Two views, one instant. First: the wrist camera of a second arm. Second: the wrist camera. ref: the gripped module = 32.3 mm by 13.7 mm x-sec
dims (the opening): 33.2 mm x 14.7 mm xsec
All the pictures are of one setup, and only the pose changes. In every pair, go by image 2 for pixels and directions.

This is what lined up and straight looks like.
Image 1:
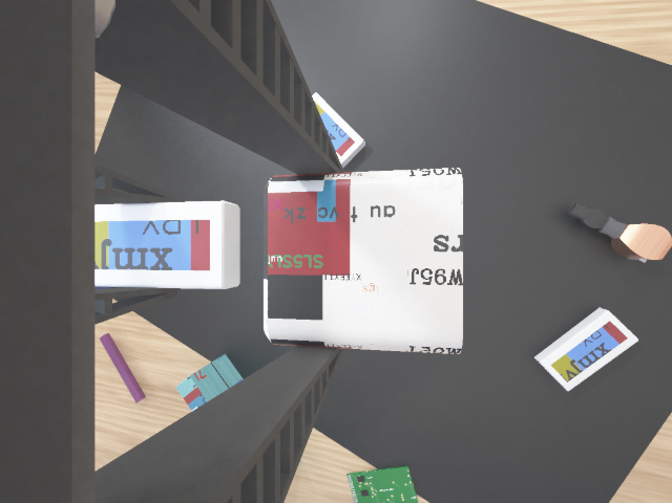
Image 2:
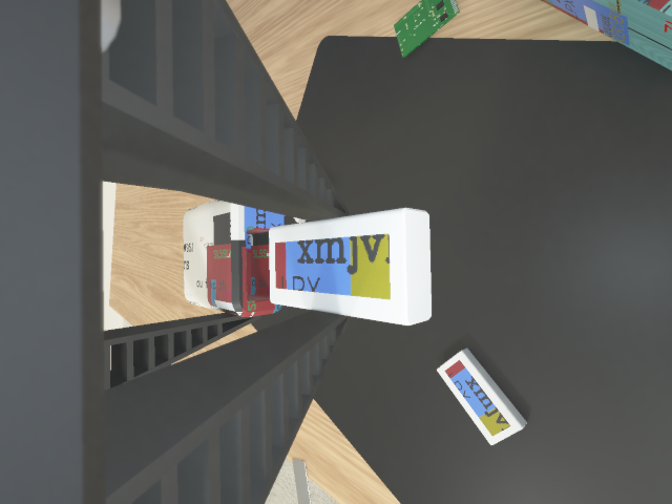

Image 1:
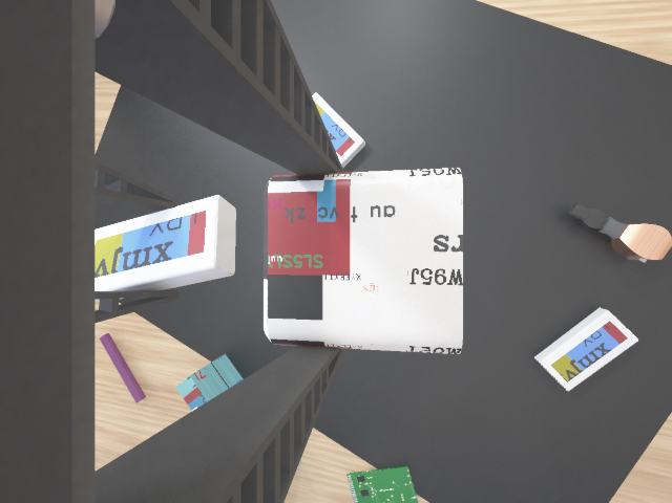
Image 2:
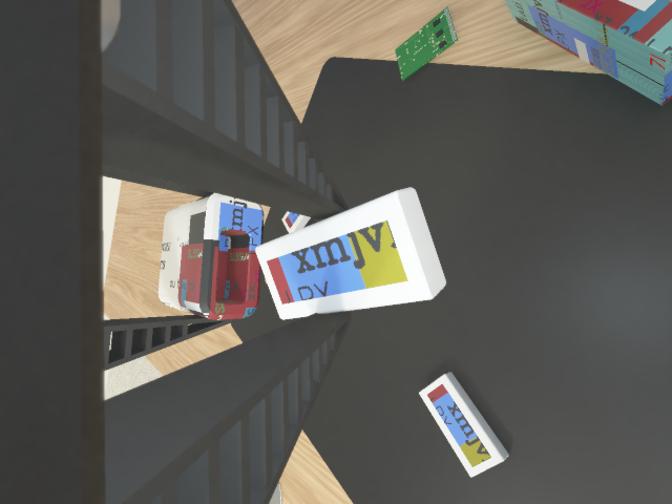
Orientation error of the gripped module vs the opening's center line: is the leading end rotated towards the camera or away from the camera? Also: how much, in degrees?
Towards, 4°

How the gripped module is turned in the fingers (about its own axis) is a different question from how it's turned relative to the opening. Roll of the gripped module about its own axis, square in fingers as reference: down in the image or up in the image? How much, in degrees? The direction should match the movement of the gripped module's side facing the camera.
Down, 15°

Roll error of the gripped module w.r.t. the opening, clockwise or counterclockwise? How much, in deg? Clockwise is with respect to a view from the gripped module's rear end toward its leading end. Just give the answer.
Counterclockwise, 21°

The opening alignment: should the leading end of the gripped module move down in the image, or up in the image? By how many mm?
Up, 4.6 mm
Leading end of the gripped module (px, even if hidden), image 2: (279, 279)
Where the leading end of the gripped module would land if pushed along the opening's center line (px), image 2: (250, 277)
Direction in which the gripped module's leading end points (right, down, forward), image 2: [-0.73, 0.22, 0.64]

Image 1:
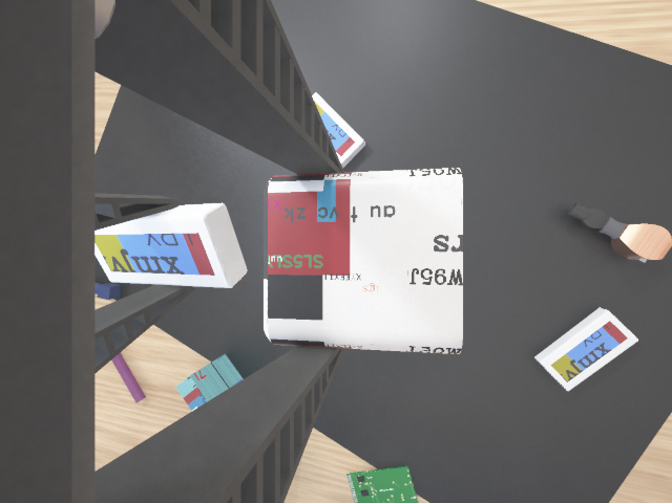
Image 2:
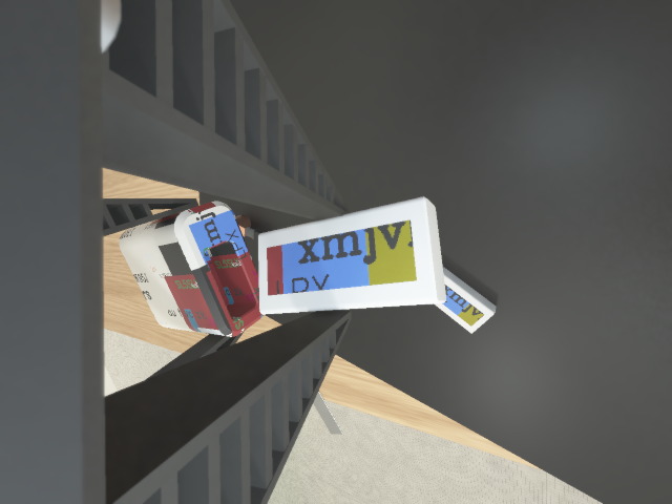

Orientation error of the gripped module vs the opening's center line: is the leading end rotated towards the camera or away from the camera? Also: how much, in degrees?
Towards, 9°

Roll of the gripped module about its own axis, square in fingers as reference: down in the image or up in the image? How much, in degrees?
Up, 7°

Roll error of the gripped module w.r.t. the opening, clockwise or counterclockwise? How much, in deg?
Clockwise, 29°

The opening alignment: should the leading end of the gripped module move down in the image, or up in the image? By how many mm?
Down, 1.9 mm
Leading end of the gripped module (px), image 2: (269, 273)
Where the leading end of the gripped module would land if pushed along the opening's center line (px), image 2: (239, 275)
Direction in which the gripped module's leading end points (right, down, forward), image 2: [-0.86, 0.14, 0.49]

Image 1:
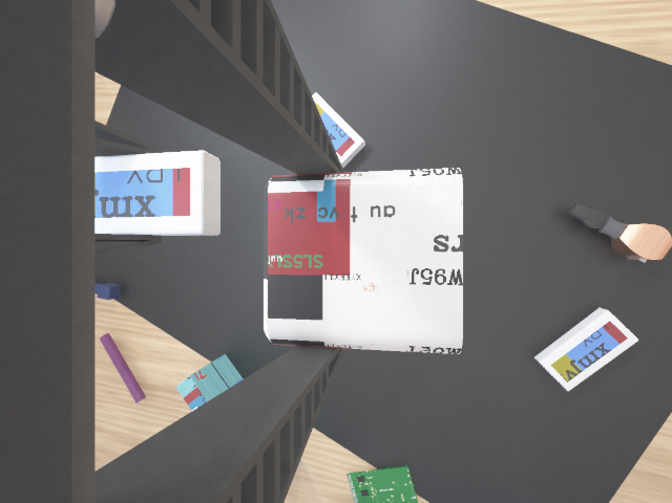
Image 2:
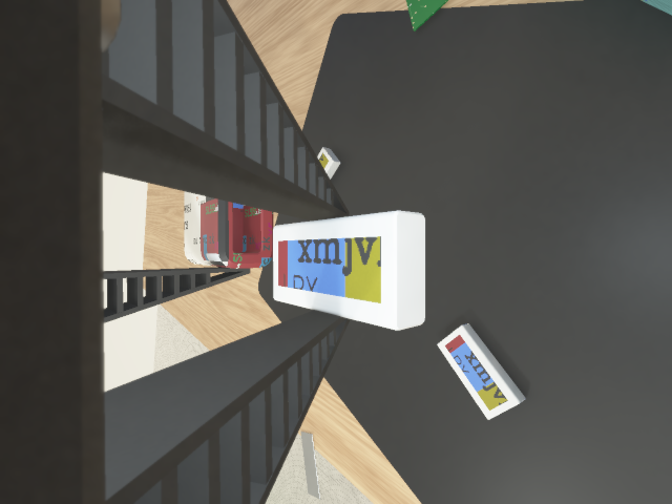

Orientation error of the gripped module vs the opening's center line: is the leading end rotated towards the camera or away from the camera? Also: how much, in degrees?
0°

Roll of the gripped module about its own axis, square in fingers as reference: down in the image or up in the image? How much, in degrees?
0°

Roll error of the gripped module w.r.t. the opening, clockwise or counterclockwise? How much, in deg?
0°

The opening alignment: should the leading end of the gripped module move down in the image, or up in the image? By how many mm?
Up, 20.8 mm
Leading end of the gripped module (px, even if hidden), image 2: (286, 262)
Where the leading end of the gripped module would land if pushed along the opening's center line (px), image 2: (257, 260)
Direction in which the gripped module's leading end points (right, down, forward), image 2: [-0.63, 0.00, 0.78]

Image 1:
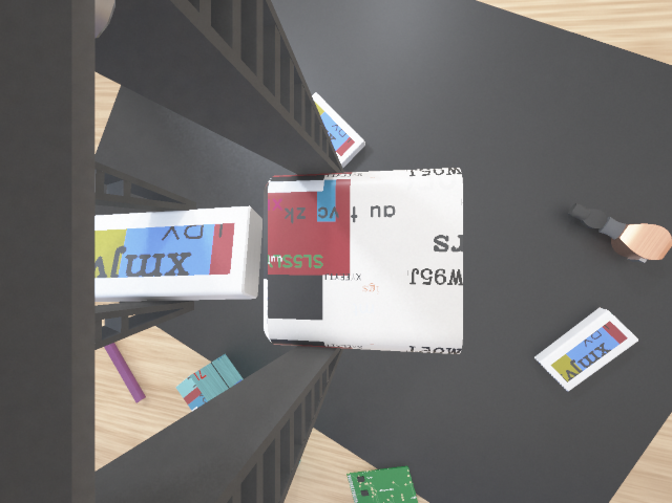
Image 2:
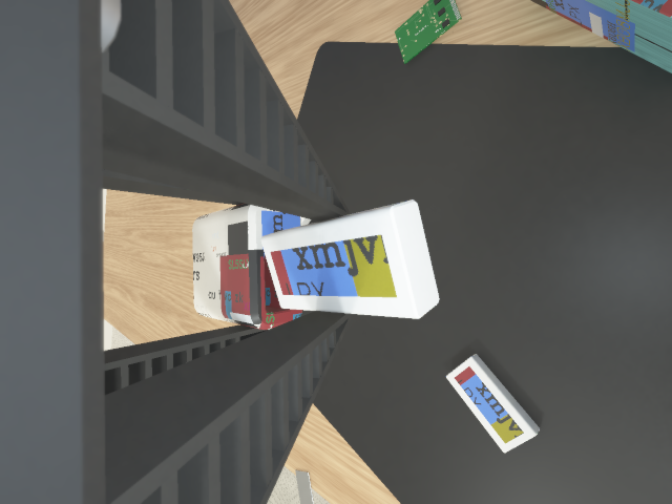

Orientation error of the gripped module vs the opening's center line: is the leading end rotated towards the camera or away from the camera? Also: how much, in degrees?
Away, 2°

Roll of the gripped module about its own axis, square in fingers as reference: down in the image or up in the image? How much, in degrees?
Down, 16°

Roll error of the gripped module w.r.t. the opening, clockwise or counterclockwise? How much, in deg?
Counterclockwise, 16°

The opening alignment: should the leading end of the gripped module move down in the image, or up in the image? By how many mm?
Down, 2.6 mm
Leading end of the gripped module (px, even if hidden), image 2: (283, 268)
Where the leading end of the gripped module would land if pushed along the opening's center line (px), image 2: (273, 269)
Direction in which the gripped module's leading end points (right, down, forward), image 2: [-0.68, 0.08, 0.73]

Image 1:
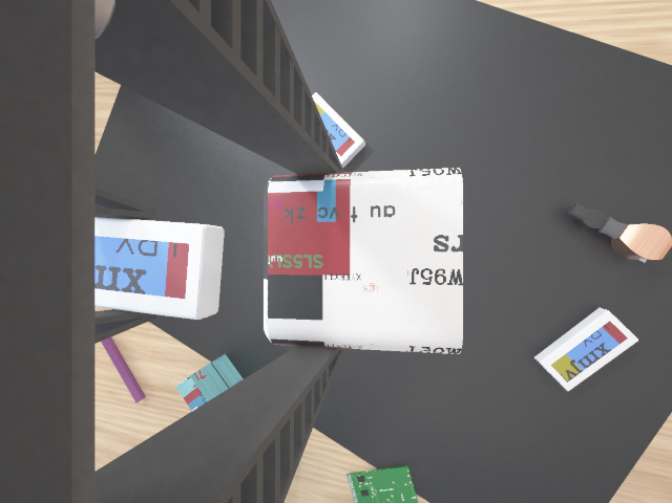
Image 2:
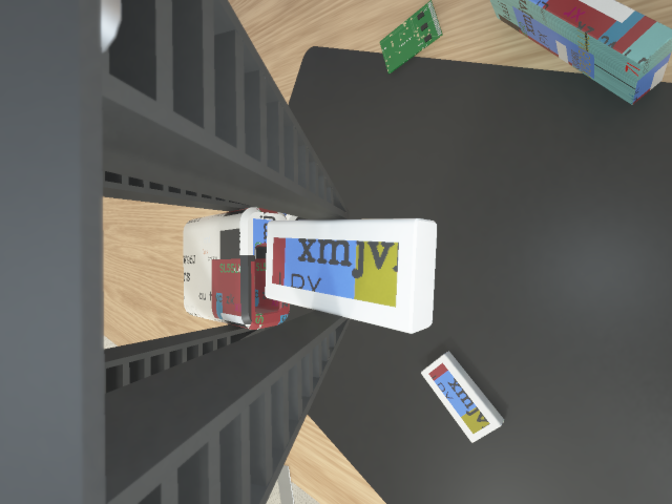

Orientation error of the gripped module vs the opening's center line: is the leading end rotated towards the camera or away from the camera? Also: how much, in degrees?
0°

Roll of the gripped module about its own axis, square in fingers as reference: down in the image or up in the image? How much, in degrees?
0°

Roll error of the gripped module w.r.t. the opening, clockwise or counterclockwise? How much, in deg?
0°

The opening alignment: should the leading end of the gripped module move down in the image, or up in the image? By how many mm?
Down, 8.9 mm
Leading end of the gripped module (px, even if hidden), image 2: (278, 259)
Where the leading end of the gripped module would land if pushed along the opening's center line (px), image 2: (251, 259)
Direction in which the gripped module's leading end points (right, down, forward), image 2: [-0.74, -0.05, 0.67]
